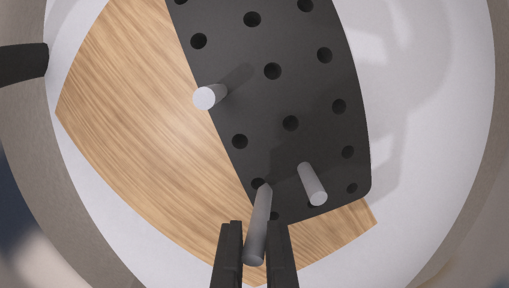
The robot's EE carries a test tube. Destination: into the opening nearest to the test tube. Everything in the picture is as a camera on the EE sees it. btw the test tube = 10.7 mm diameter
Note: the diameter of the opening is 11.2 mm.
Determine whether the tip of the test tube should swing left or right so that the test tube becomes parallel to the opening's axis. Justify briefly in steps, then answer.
Tip at (266, 184)
50 mm back along its center line: (257, 235)
If it were straight, that would be at (271, 235)
The difference has a component of 14.2 px left
At about 1.93 px/mm, that's 14.2 / 1.93 = 7.4 mm
Its back end leans asin(7.4 / 50) = 9° that way, so its tip points right
So: Left
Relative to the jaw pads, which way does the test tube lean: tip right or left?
Right
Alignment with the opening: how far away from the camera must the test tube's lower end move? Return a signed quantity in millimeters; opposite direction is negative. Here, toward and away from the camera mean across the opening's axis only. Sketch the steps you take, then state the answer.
Tip at (266, 184), opening at (258, 183)
Gap along the axis ≈ 2.4 mm
Pushed straight in, it lands at (266, 182)
Its miss has a component of 0.8 px towards the camera
Scale that way ≈ 1.11 px/mm
Offset = 0.8 / 1.11 = 0.7 mm
So: 0.7
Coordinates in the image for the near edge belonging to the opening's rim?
(257, 177)
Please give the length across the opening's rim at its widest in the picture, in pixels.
15 px
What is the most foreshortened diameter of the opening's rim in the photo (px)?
12 px
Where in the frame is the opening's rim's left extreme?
(250, 184)
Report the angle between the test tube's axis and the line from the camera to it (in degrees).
34°
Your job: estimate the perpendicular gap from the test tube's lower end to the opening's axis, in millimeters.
5.9 mm
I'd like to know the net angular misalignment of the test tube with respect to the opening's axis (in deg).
9°
